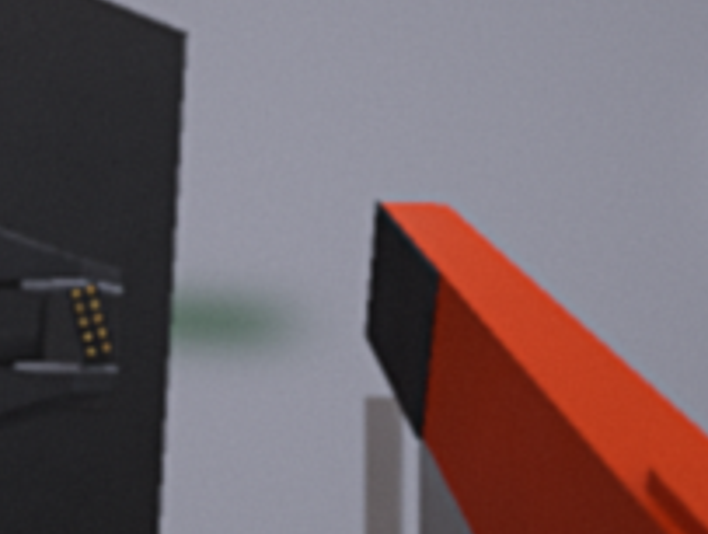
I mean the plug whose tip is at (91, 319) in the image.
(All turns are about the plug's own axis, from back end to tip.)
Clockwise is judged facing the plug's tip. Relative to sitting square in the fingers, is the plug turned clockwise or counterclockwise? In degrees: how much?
19 deg counterclockwise
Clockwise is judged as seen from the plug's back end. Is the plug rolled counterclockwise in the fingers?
no
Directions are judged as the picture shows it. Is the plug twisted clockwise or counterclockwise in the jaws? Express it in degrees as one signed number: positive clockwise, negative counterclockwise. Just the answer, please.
-19
